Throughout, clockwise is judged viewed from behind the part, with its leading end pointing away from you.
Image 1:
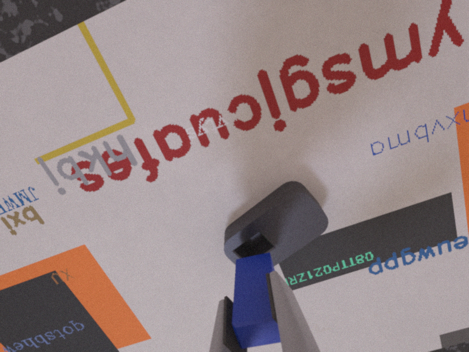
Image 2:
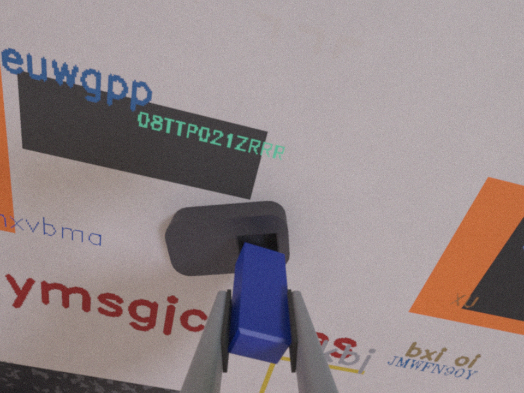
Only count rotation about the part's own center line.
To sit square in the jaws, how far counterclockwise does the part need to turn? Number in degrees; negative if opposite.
20
